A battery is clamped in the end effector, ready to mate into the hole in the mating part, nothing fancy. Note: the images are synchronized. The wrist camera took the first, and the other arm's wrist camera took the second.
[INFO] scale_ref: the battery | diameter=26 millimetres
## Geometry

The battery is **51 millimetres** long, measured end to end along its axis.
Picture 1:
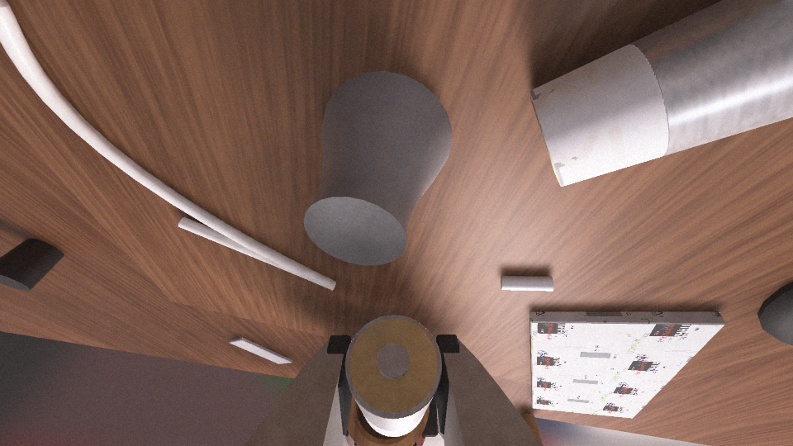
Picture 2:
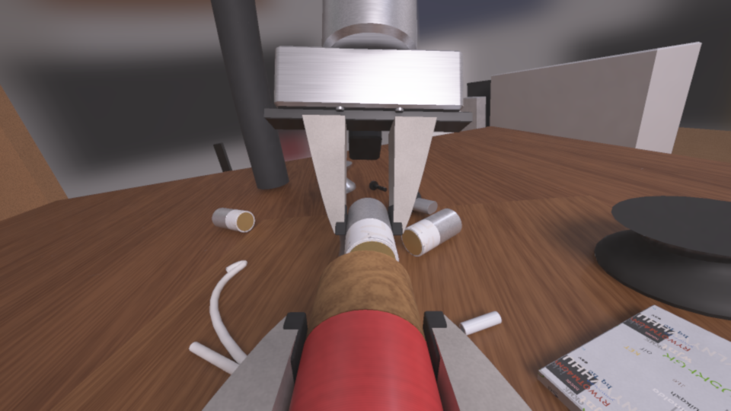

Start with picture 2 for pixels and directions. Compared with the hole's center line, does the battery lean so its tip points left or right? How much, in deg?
right, 1°
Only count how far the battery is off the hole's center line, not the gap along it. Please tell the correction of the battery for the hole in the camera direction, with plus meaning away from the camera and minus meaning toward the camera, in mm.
+1.3 mm
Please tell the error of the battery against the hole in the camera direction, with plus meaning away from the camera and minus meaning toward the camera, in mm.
-1.3 mm
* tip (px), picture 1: (393, 396)
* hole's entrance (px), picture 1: (386, 401)
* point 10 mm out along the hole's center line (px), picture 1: (386, 396)
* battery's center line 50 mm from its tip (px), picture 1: (393, 360)
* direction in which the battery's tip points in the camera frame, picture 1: [0.00, 0.64, 0.77]
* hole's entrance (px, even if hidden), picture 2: (364, 290)
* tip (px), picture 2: (371, 262)
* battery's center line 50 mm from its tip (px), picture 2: (367, 216)
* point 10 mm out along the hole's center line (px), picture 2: (364, 275)
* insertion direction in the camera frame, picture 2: [0.01, 0.39, -0.92]
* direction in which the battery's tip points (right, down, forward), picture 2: [0.03, 0.40, -0.92]
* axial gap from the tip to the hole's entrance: 17.9 mm
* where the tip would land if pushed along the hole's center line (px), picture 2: (372, 287)
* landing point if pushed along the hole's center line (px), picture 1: (393, 405)
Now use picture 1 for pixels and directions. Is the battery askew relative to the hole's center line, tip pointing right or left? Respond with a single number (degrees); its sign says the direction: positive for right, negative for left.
1
